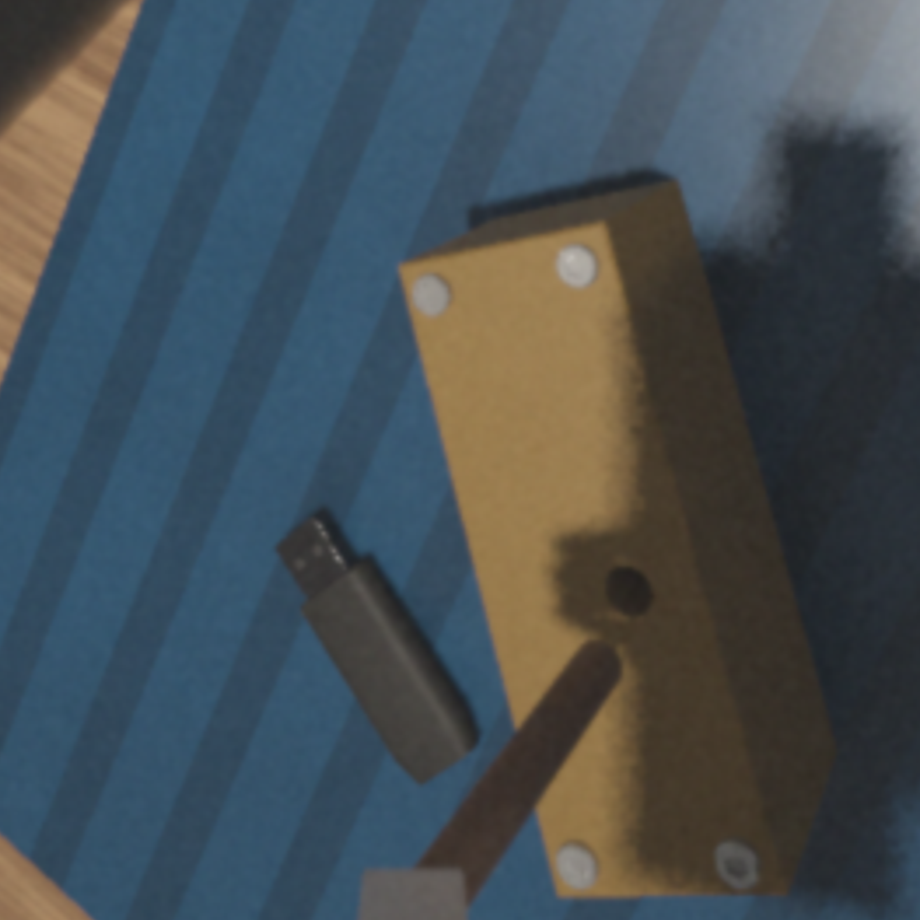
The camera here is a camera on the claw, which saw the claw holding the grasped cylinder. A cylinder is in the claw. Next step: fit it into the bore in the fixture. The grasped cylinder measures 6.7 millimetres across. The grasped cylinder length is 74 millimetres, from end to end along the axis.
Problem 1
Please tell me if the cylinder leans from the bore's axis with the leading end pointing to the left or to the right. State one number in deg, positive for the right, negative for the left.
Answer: 0
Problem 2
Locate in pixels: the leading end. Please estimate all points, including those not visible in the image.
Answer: [598, 664]
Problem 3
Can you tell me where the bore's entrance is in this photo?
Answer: [628, 591]
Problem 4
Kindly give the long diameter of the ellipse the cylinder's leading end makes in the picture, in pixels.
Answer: 54 px
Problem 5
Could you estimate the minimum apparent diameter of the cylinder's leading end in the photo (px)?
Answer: 43 px
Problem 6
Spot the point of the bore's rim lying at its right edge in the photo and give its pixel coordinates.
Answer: [653, 596]
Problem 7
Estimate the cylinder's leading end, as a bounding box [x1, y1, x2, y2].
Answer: [575, 639, 622, 689]
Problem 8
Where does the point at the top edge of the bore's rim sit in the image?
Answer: [628, 566]
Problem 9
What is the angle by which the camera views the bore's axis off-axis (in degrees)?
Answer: 30°
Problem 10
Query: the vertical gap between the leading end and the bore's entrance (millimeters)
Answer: 23 mm
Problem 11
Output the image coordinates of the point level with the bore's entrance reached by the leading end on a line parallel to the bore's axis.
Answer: [649, 593]
